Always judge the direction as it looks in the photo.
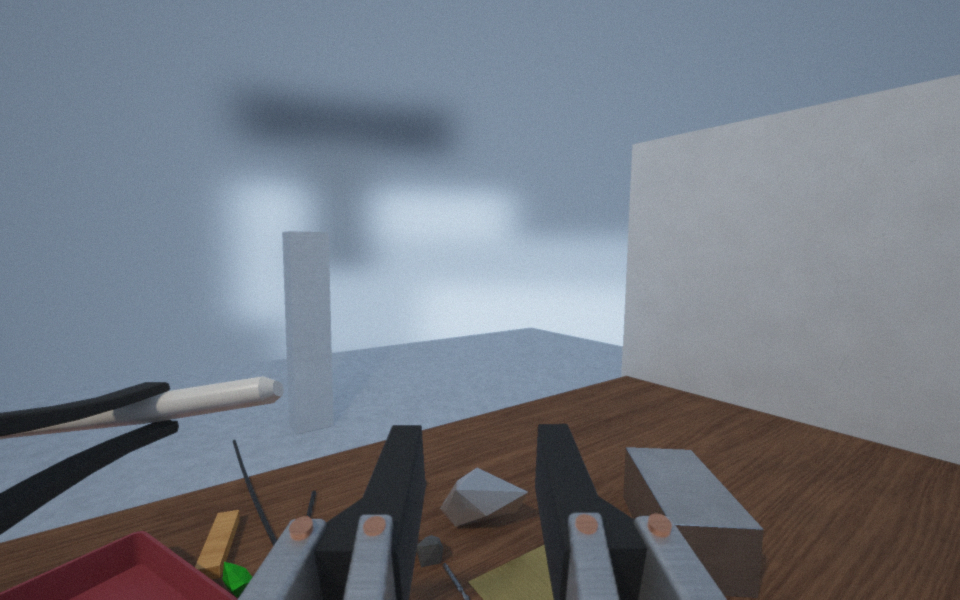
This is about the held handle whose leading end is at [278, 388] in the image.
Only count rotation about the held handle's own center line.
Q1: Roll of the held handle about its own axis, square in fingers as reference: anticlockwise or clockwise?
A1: clockwise

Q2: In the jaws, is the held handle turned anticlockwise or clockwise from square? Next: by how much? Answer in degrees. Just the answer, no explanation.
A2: clockwise, 25.8°
